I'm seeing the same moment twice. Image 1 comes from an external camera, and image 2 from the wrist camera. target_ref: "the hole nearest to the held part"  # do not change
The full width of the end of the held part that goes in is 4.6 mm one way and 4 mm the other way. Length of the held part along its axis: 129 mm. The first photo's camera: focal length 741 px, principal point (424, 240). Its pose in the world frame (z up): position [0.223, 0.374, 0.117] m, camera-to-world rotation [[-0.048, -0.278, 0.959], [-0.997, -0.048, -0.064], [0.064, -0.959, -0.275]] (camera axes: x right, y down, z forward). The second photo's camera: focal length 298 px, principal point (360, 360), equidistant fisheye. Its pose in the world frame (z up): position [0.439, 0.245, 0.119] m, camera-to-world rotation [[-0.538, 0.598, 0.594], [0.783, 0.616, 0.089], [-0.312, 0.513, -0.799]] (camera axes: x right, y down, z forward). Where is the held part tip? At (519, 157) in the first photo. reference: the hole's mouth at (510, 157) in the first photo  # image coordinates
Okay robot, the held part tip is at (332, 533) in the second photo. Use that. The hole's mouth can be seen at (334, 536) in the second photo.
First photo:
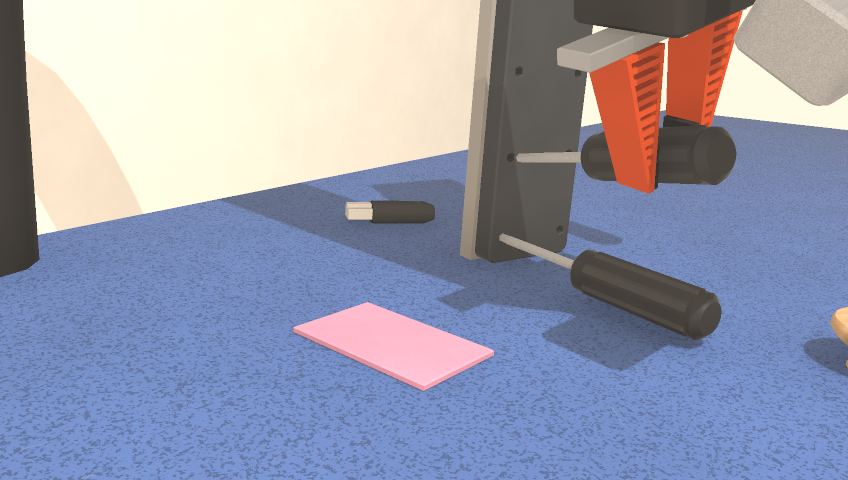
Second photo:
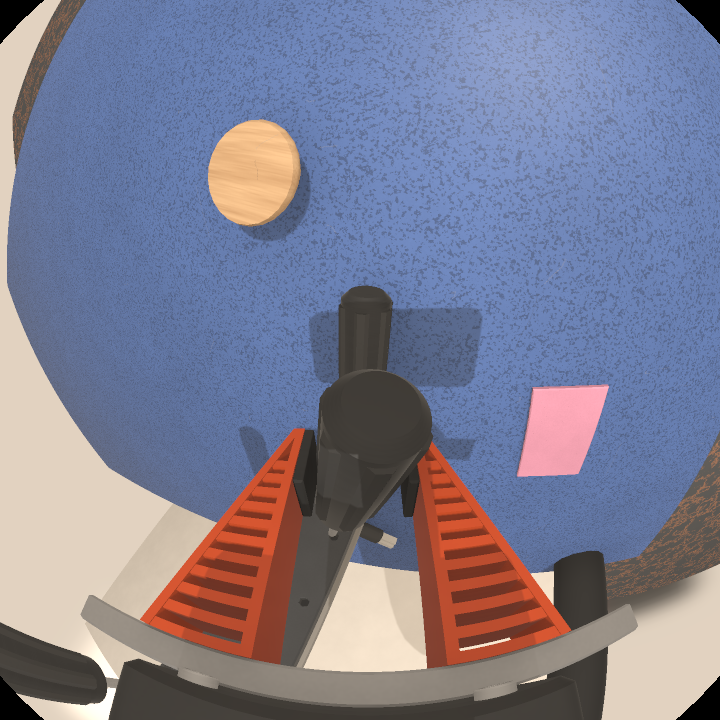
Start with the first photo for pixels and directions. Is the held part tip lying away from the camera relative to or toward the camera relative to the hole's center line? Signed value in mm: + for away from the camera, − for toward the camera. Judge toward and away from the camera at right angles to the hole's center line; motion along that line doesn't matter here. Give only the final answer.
0

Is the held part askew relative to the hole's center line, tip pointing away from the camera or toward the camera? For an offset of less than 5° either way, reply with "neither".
Away

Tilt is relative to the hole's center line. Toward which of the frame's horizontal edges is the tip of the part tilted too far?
Toward the bottom edge

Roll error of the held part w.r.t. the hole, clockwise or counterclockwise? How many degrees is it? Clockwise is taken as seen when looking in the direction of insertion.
Hard to tell from this view: probably between 6° clockwise and 24° counterclockwise. I'd look again from closer, or from another side.
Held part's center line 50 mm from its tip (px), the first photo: (580, 157)
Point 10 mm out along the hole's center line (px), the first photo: (524, 160)
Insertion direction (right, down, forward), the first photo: [-0.58, -0.26, 0.77]
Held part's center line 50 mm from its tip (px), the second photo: (340, 513)
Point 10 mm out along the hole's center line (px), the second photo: (333, 529)
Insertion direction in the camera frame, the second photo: [-0.03, 0.84, 0.55]
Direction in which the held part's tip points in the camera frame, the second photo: [-0.15, 0.67, 0.72]
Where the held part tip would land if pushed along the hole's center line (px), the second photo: (332, 537)
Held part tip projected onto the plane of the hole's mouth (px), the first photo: (511, 155)

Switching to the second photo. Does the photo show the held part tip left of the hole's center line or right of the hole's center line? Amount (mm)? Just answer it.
Left, 1 mm
